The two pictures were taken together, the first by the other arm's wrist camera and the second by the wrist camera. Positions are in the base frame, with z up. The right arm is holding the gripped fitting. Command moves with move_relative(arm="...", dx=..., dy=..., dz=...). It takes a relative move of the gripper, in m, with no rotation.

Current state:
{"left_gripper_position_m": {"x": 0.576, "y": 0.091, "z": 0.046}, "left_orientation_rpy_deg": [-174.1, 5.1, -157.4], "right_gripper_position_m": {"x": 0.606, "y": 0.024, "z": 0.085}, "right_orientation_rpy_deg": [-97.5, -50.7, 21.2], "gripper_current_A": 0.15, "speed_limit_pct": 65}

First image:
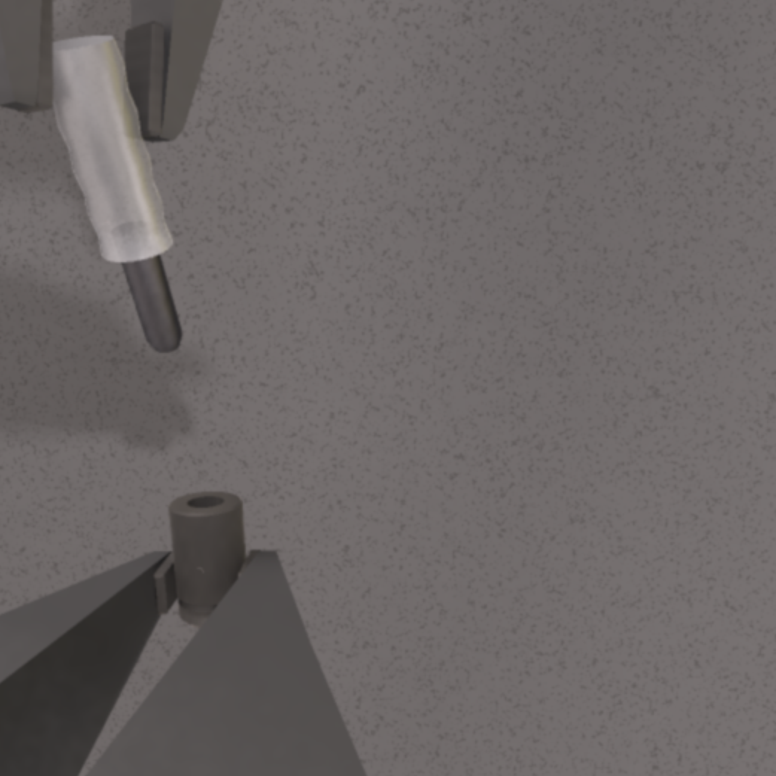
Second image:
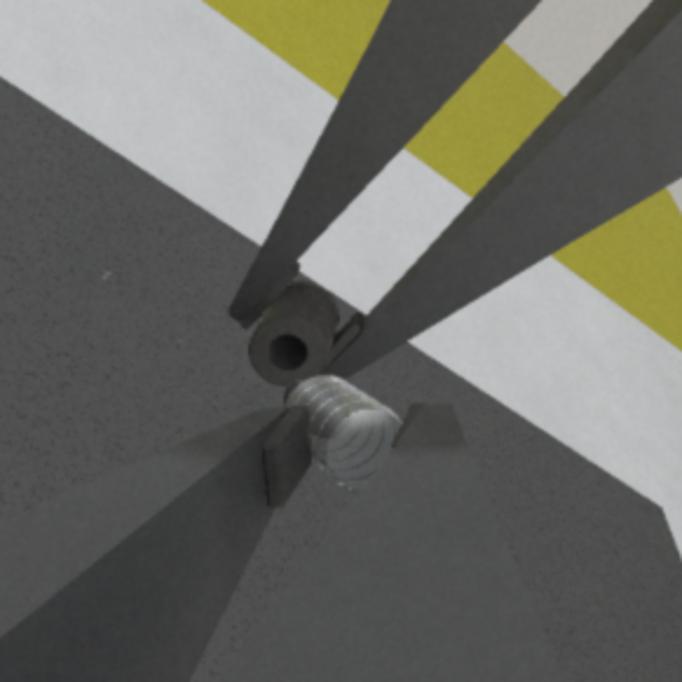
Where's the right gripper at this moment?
{"x": 0.606, "y": 0.024, "z": 0.085}

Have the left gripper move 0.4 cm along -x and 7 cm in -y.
move_relative(arm="left", dx=-0.004, dy=-0.070, dz=0.000)
